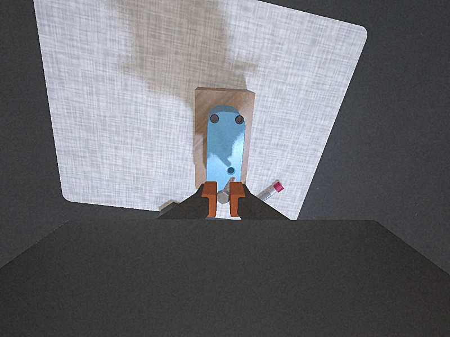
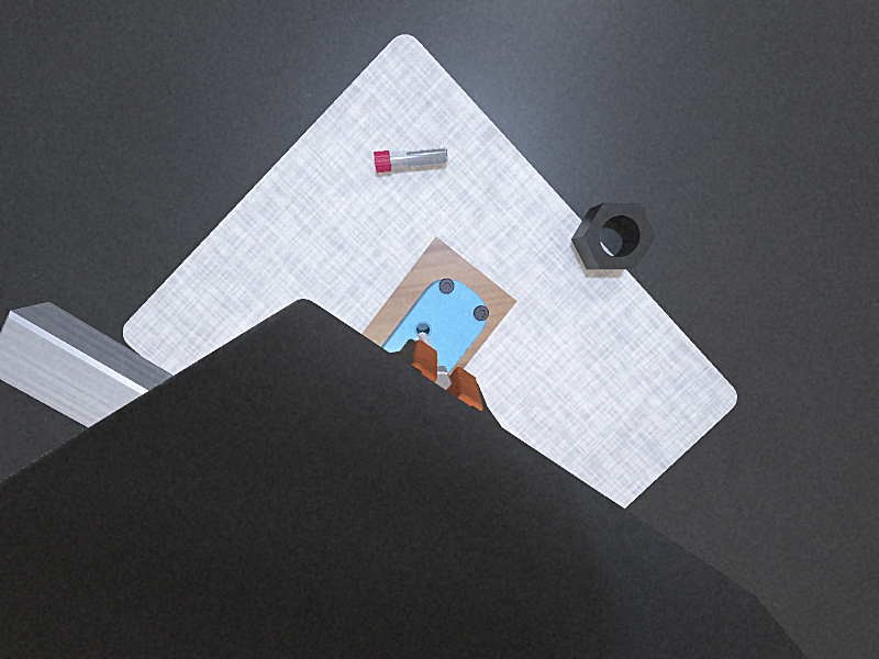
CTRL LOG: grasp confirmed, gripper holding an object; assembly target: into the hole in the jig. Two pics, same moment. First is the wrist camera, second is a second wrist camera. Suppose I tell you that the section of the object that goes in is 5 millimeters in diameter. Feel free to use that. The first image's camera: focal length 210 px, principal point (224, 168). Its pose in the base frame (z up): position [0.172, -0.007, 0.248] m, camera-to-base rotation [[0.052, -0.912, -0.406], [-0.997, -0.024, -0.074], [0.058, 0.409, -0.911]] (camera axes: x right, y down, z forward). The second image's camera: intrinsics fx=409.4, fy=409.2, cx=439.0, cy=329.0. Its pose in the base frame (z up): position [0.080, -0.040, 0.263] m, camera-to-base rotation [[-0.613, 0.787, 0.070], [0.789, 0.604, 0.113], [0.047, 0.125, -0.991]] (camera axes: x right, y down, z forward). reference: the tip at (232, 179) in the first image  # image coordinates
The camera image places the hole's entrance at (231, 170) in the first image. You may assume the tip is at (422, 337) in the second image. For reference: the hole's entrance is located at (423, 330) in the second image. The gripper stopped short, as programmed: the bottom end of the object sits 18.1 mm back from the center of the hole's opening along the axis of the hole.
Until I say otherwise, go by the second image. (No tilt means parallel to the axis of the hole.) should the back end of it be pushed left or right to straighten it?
left
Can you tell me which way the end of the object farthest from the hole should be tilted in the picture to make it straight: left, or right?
Left
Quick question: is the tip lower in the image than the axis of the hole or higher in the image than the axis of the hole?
Lower
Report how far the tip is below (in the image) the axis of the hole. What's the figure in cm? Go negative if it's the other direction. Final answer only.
0.1
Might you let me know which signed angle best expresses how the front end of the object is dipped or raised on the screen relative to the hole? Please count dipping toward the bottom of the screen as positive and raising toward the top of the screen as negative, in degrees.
-16°
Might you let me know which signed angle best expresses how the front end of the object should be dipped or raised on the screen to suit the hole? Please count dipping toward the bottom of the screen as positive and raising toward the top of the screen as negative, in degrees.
+16°
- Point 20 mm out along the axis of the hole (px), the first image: (233, 181)
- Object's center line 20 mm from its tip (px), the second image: (430, 360)
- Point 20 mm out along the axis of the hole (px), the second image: (423, 336)
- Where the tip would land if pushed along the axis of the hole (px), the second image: (421, 331)
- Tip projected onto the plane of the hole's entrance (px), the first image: (231, 169)
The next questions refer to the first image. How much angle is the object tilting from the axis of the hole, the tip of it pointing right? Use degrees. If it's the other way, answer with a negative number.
14
